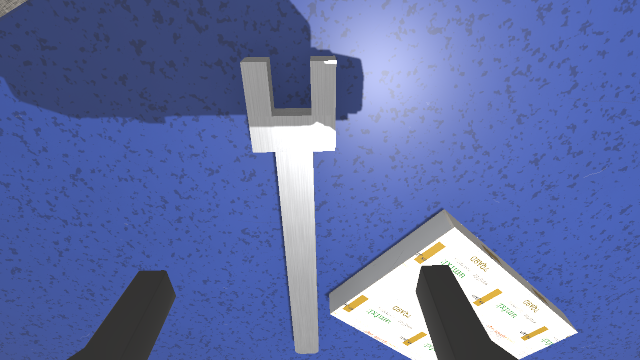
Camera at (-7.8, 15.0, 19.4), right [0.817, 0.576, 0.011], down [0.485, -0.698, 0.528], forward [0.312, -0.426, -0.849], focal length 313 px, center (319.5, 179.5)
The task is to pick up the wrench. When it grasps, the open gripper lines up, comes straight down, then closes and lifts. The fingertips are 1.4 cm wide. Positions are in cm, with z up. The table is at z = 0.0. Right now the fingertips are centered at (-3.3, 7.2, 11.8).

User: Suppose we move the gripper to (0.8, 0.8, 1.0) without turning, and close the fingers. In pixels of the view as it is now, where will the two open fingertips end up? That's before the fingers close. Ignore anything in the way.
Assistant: (245, 237) and (358, 235)

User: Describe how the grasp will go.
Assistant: It's held firmly, and lifts cleanly.

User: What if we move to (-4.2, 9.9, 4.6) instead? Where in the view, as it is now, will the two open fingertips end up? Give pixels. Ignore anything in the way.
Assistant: (231, 132) and (405, 129)

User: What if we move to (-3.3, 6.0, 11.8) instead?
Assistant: (159, 302) and (395, 297)

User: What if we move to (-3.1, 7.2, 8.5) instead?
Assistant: (205, 226) and (401, 222)
